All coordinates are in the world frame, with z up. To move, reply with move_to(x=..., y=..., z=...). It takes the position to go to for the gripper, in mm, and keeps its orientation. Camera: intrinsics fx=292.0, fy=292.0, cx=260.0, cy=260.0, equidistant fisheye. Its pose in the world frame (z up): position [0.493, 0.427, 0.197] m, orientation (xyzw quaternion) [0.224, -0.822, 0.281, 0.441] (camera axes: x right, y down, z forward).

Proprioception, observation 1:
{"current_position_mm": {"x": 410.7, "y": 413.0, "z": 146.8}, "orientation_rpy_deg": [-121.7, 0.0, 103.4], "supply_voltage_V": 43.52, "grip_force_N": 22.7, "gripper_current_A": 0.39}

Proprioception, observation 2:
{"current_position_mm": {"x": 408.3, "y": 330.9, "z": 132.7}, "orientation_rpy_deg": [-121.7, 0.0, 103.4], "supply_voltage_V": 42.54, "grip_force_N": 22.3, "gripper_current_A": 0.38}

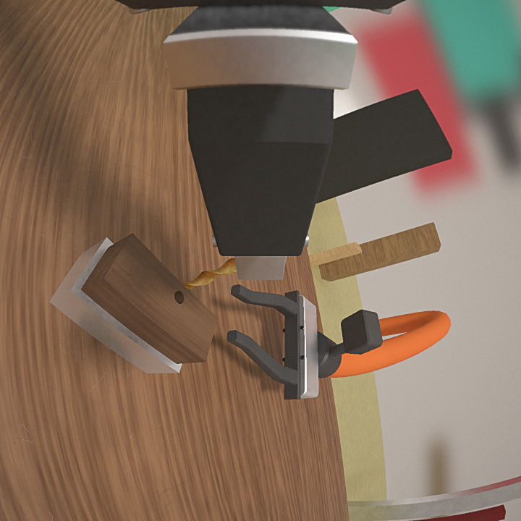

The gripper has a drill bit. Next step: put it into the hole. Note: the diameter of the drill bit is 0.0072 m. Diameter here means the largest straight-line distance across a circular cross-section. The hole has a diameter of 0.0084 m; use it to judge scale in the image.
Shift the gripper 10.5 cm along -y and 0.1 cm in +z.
move_to(x=408.3, y=225.9, z=133.7)
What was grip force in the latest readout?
22.3 N
